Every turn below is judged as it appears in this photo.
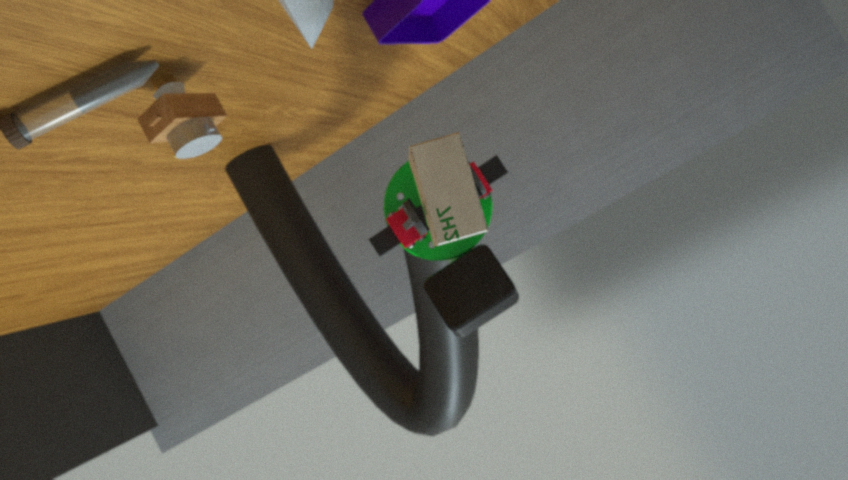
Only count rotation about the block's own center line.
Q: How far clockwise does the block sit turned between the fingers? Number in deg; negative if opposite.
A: 17
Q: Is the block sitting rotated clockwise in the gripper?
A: Yes
